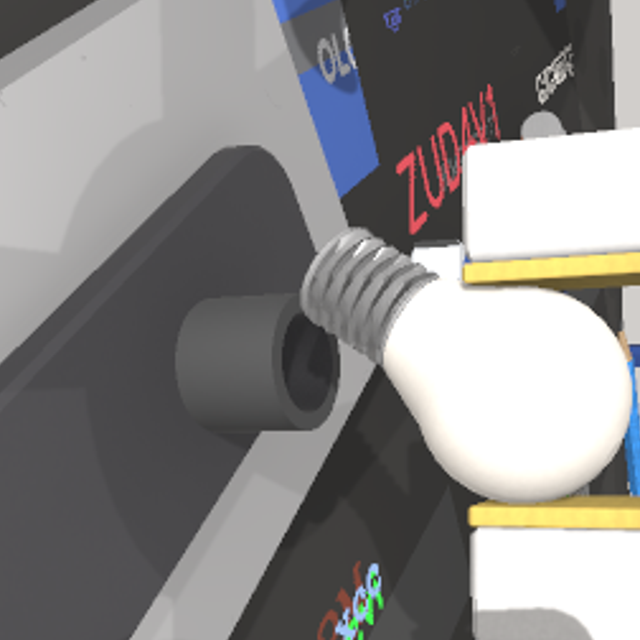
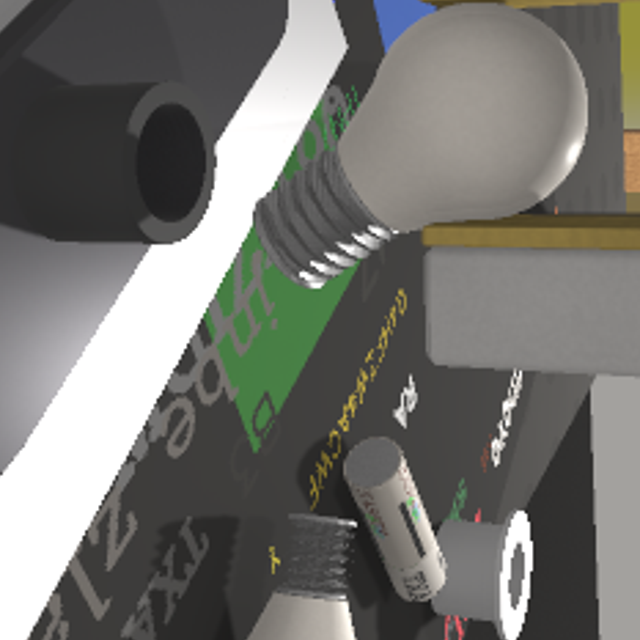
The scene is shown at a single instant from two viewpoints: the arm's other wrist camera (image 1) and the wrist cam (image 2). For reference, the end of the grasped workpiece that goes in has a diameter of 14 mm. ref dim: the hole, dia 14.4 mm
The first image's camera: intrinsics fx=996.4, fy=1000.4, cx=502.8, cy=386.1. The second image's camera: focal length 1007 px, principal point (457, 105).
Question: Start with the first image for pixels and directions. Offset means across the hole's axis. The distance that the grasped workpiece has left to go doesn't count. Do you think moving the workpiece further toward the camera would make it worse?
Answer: Yes
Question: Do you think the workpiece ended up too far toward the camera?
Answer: Yes
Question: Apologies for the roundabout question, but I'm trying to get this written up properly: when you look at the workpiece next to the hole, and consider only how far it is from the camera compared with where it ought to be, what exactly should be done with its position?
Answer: Move it farther from the camera
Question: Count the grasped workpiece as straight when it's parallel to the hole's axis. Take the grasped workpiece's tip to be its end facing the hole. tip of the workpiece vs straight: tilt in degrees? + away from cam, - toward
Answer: +5°
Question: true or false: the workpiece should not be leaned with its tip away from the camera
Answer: true
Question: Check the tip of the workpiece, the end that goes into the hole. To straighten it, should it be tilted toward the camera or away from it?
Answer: Toward the camera
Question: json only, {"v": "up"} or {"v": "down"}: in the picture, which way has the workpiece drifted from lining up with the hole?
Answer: {"v": "up"}
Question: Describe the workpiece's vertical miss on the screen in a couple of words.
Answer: Too far up
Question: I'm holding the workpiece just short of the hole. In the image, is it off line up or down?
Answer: up
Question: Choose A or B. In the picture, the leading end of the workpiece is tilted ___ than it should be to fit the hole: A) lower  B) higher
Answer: B
